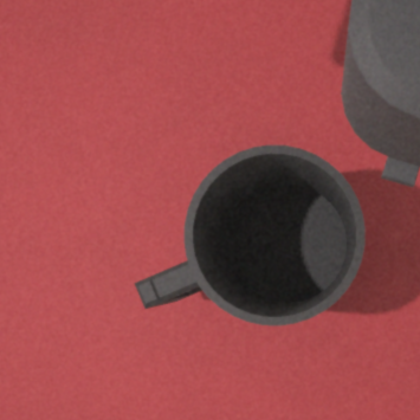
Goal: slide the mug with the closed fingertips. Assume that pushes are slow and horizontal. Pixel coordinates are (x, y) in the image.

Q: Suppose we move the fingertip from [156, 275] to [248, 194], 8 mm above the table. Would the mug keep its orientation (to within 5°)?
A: No
